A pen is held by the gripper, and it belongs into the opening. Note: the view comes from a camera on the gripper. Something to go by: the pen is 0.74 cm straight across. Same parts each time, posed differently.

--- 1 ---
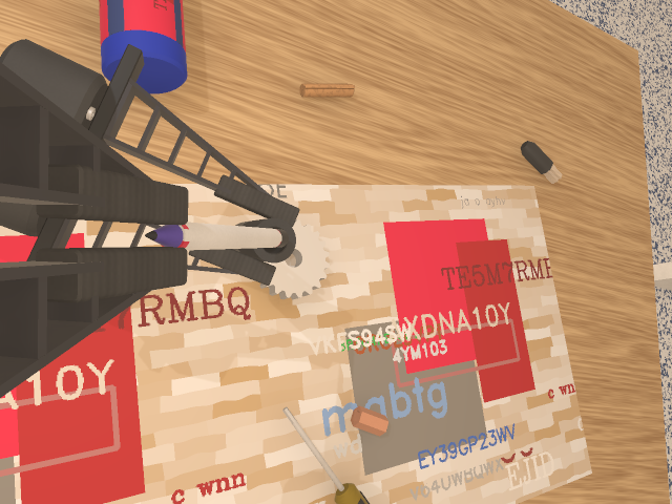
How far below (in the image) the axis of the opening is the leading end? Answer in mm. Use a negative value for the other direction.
-1.0

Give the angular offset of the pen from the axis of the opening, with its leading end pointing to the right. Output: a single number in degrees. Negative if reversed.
+33
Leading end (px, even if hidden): (280, 238)
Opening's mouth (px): (274, 240)
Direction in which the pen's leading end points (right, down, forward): [0.21, -0.02, 0.98]

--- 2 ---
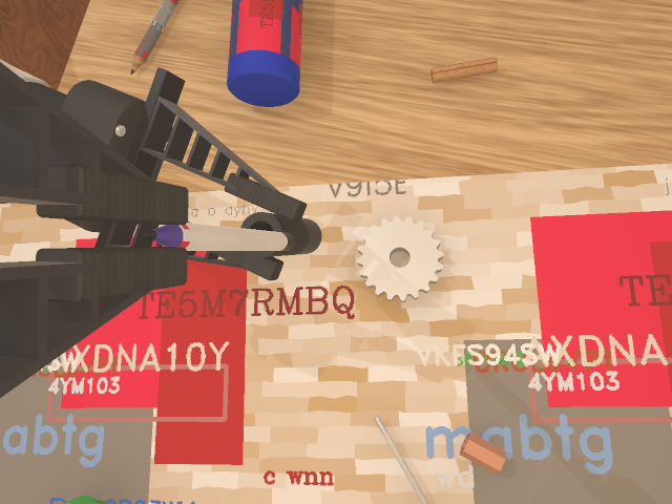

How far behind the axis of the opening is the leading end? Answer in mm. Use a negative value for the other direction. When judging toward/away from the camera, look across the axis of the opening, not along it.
-12.1

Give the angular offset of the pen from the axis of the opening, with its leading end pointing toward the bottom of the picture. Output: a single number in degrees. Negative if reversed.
+1
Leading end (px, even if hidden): (286, 241)
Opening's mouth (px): (260, 234)
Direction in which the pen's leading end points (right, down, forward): [0.24, 0.00, 0.97]

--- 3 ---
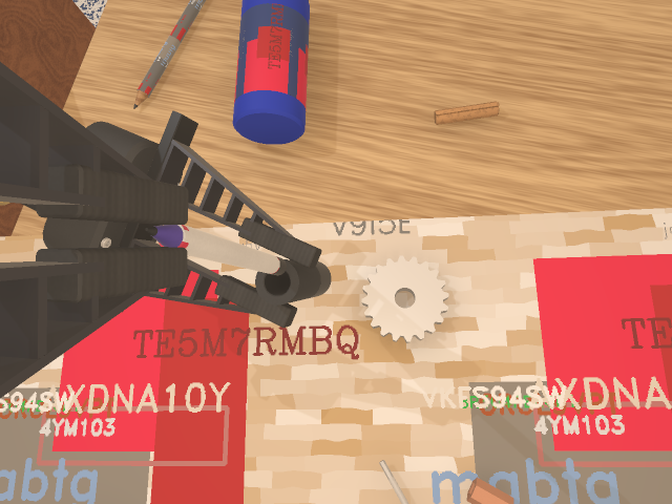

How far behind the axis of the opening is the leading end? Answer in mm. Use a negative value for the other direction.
-1.5

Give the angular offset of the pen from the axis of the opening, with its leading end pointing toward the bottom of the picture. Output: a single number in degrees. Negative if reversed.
+5
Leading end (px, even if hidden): (278, 266)
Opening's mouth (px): (276, 282)
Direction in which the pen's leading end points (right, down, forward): [0.20, 0.12, 0.97]

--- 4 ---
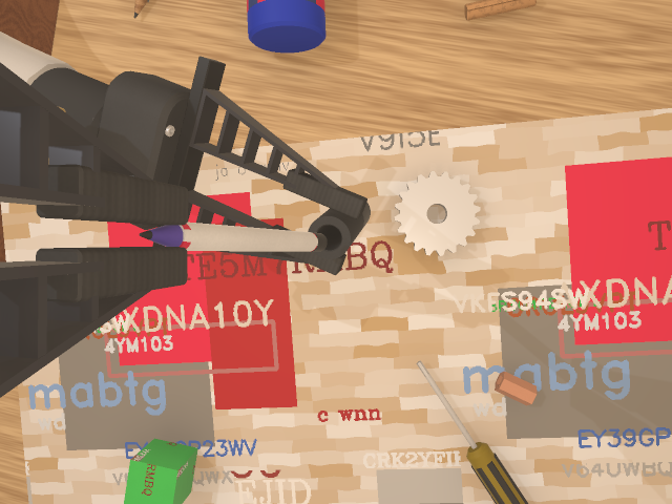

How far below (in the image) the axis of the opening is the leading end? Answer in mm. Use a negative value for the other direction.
-1.4

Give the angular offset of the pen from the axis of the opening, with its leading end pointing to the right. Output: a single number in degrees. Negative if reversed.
+12
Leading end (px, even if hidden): (319, 242)
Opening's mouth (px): (328, 237)
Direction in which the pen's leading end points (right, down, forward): [0.40, 0.00, 0.92]

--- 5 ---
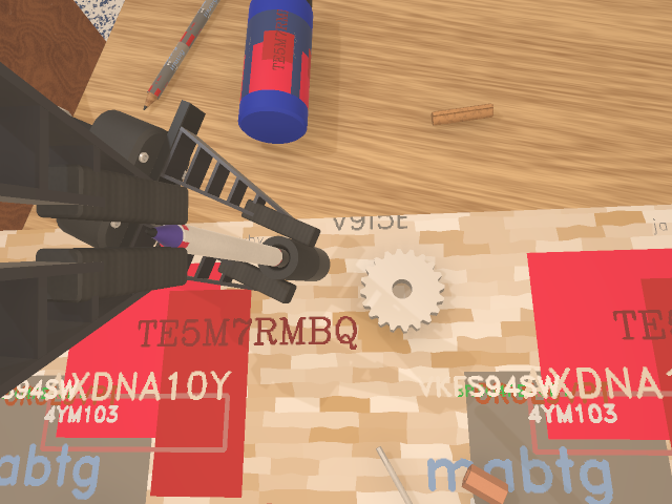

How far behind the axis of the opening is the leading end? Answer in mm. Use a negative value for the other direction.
-5.7

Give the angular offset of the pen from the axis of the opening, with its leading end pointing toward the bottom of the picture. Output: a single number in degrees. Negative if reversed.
0
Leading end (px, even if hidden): (281, 258)
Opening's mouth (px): (277, 257)
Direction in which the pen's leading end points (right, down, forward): [0.21, 0.08, 0.97]

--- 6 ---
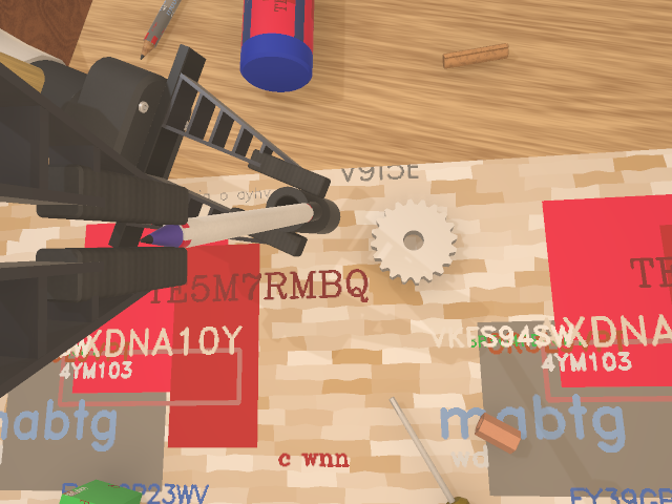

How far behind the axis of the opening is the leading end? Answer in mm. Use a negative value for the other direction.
-13.9

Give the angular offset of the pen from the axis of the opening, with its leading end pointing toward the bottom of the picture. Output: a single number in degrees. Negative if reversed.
-9
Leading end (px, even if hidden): (314, 211)
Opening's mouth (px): (287, 209)
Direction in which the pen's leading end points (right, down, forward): [0.37, -0.14, 0.92]

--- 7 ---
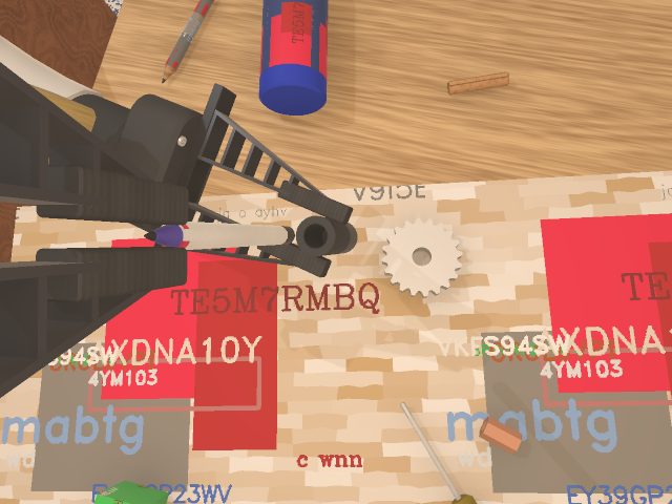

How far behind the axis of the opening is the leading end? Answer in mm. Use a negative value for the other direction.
+4.2

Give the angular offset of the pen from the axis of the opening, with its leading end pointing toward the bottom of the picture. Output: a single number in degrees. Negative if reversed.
-1
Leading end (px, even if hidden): (287, 235)
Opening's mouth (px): (315, 236)
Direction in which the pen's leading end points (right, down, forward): [0.24, -0.03, 0.97]
